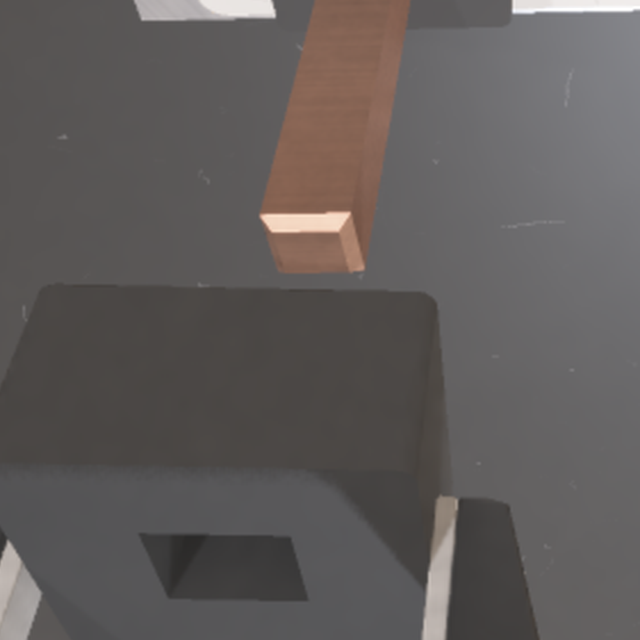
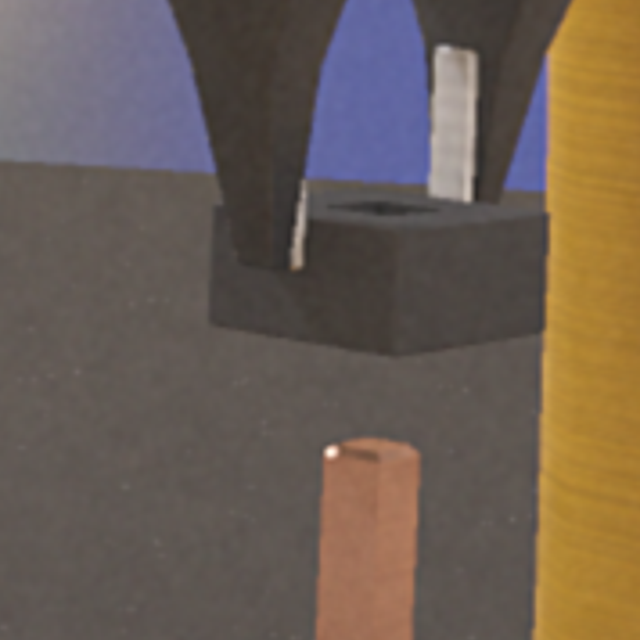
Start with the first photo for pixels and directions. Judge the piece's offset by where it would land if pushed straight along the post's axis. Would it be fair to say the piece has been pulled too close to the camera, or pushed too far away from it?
pushed
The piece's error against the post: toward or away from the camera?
Away
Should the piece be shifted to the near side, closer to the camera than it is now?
Yes
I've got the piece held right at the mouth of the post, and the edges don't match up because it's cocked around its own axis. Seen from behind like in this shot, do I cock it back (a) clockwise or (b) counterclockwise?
b
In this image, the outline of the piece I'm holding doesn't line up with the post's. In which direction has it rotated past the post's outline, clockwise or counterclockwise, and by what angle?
Clockwise, 4°.
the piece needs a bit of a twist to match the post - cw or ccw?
ccw
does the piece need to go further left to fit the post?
no
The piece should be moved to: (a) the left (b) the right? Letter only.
b
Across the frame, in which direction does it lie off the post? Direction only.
left
